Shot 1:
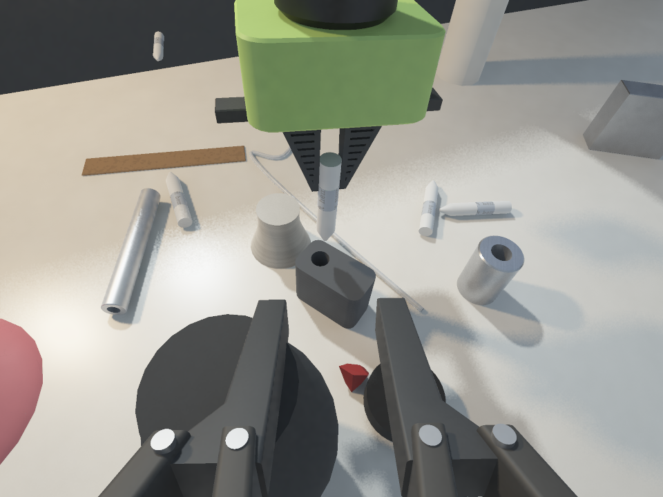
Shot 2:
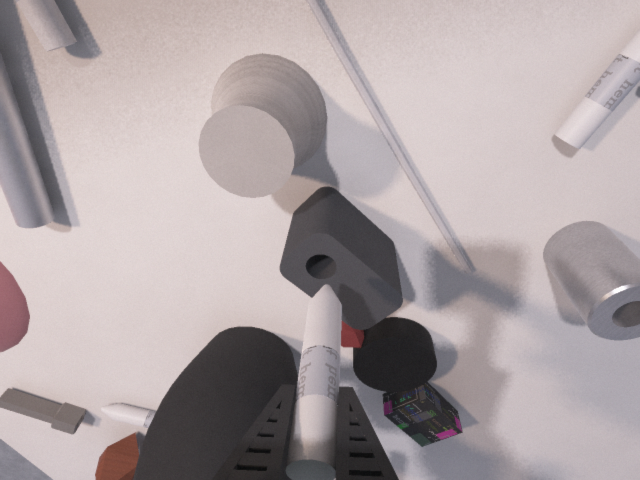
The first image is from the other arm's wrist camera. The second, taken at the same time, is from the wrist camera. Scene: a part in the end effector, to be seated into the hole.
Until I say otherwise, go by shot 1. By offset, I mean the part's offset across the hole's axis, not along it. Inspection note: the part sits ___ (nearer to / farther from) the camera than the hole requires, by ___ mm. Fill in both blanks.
Farther from, 3.8 mm
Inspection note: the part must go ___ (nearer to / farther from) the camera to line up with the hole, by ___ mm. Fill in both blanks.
Nearer to, 3.8 mm
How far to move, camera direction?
3.8 mm toward the camera.
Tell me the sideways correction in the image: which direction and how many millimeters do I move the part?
Left, 2.4 mm
